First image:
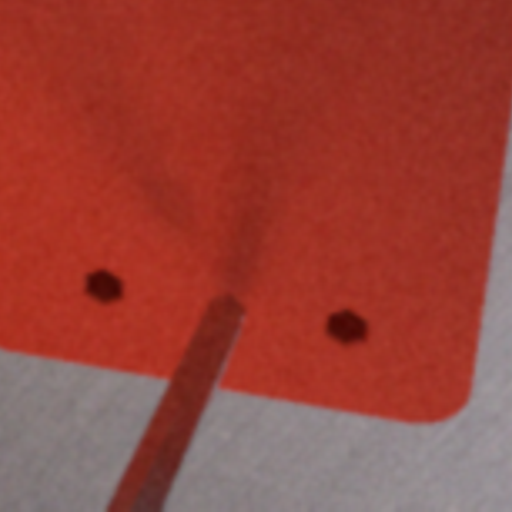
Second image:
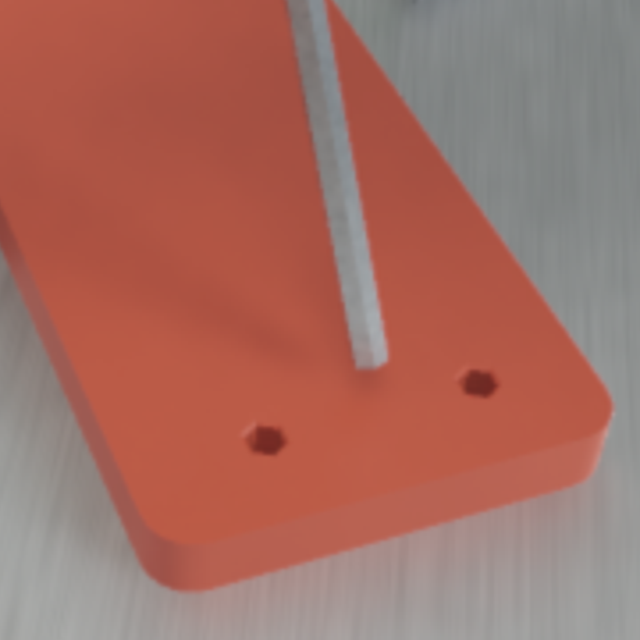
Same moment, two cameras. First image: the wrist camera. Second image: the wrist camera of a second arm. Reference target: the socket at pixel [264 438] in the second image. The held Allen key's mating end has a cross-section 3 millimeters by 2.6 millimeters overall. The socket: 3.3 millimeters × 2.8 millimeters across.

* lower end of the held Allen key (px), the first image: (227, 312)
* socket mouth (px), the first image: (103, 287)
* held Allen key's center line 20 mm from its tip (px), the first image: (185, 403)
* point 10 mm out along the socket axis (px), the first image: (84, 380)
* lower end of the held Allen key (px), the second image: (370, 362)
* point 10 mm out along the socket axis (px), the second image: (273, 349)
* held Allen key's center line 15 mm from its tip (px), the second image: (337, 185)
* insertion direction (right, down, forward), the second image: [-0.01, 0.69, 0.73]
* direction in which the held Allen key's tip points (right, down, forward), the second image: [0.21, 0.88, 0.42]
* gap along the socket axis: 3 mm
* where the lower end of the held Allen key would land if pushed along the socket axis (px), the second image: (366, 388)
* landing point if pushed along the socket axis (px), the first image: (229, 285)
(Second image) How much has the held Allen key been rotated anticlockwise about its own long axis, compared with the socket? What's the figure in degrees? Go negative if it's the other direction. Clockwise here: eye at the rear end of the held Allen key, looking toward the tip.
-7.0
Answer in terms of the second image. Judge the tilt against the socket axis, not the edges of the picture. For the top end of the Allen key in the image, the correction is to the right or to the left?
right
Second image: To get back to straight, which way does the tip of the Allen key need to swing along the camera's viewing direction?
Away from the camera
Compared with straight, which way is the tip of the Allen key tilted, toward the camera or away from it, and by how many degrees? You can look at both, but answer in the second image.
Toward the camera, 19.0°
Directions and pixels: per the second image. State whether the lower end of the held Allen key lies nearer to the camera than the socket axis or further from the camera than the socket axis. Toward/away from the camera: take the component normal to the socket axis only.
further
